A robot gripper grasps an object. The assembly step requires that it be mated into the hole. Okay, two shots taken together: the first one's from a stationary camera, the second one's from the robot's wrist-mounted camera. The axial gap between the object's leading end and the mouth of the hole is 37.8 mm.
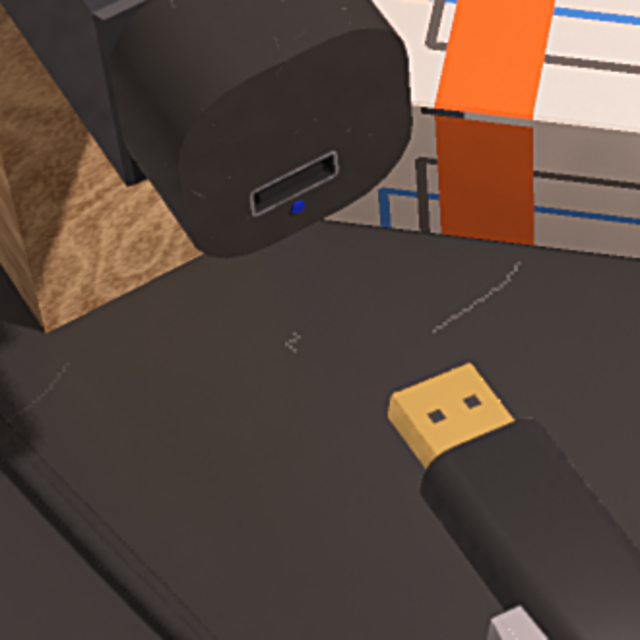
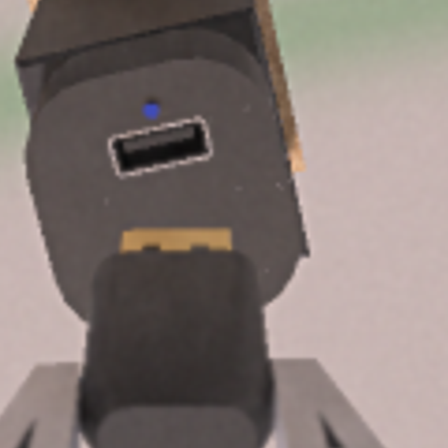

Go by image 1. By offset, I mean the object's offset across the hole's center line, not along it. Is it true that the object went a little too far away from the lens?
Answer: No
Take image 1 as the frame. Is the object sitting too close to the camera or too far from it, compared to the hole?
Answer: Too close
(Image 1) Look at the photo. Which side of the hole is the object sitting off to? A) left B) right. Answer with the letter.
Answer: A
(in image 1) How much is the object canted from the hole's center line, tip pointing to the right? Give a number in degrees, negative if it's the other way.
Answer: -1
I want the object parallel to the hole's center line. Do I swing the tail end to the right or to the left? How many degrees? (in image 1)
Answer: left, 1°
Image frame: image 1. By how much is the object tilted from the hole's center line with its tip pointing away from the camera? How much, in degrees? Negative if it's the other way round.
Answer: +2
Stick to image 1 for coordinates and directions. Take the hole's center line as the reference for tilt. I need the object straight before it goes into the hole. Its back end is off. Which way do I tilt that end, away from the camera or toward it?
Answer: Away from the camera.
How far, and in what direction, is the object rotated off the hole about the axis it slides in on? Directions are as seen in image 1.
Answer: 12 degrees clockwise
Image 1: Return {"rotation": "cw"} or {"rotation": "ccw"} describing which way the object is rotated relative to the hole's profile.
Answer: {"rotation": "cw"}
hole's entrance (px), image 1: (294, 183)
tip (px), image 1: (428, 388)
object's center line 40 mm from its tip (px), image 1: (602, 620)
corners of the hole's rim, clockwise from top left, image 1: (252, 193), (333, 152), (335, 173), (255, 214)
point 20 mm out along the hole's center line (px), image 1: (370, 288)
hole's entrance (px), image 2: (160, 147)
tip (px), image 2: (176, 247)
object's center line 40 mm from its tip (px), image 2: (176, 410)
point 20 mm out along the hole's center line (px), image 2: (158, 193)
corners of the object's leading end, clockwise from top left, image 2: (122, 229), (229, 227), (229, 265), (123, 267)
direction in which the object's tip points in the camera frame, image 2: [0.00, -0.36, 0.93]
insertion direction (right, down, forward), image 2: [0.00, -0.32, 0.95]
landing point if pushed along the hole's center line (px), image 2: (176, 152)
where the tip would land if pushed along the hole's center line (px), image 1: (281, 184)
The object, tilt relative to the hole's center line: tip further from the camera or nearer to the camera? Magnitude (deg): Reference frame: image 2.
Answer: nearer, 2°
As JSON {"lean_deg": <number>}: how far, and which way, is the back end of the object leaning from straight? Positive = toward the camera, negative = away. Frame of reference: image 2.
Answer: {"lean_deg": -2}
